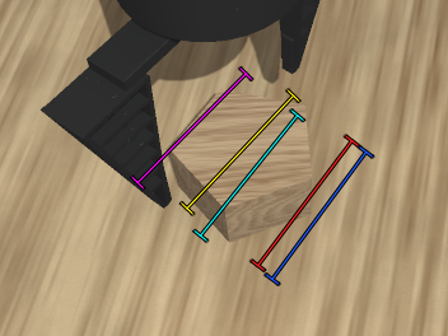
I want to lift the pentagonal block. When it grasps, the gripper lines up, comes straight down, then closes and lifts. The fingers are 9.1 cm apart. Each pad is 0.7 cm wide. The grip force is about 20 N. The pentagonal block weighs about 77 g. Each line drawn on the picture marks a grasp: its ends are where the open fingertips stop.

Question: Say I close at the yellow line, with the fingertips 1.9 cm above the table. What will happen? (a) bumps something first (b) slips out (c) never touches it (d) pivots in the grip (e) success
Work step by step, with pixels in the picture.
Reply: Open fingertips: [187, 208] and [293, 95]
Way in: clear.
The fingers overlap it by 1.6 cm from their tips.
Width at the pads: 6.3 cm
Once gripped, the pads press on it about 20° from head-on.
Weight: about 77 g
Center of mass: [247, 163], 0.8 cm horizontally from the middle of where it's gripped
The pads can hold that.
Answer: e
